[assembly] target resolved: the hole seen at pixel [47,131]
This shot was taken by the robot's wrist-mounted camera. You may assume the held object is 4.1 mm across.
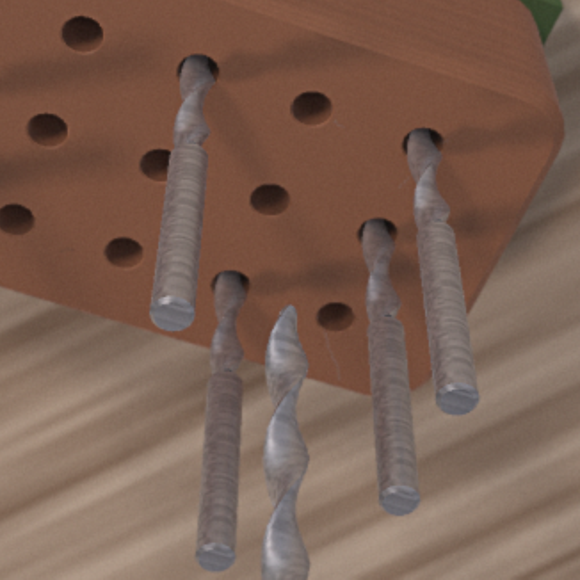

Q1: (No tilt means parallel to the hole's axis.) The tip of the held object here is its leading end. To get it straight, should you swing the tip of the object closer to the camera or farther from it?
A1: farther
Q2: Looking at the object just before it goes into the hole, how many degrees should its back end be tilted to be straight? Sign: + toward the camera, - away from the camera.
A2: +7°
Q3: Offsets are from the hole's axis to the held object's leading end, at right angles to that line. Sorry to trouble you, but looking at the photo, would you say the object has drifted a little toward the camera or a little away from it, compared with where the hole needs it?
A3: toward
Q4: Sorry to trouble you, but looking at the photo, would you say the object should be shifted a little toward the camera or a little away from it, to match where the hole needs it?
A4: away
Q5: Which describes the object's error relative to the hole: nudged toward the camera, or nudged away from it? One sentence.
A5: It's nudged toward the camera.
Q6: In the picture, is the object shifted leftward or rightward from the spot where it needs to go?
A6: It's shifted rightward.
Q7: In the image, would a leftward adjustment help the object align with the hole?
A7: Yes
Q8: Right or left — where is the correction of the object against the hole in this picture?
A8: Left
